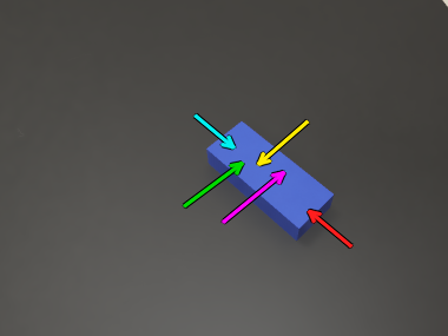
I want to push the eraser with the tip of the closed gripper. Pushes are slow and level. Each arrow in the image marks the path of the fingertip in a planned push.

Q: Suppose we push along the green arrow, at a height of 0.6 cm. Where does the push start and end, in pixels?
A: From [185, 205] to [241, 163]

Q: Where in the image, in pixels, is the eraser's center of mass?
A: [267, 178]

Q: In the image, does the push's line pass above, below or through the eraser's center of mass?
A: Above it

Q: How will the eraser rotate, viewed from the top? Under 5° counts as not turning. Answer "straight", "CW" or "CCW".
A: CW
